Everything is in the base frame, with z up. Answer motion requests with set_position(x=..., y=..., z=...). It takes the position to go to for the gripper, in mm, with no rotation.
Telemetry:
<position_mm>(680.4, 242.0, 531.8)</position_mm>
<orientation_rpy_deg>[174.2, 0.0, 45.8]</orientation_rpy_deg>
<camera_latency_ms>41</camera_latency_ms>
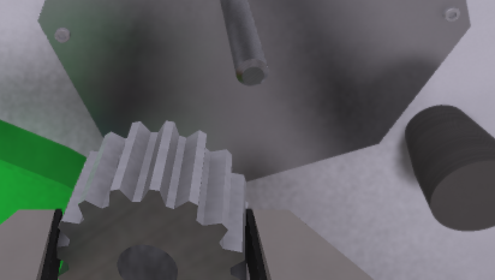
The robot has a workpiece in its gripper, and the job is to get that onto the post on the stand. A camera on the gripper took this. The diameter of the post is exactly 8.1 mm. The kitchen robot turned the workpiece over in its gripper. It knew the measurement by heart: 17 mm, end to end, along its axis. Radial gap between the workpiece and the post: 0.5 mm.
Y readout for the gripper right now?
242.0
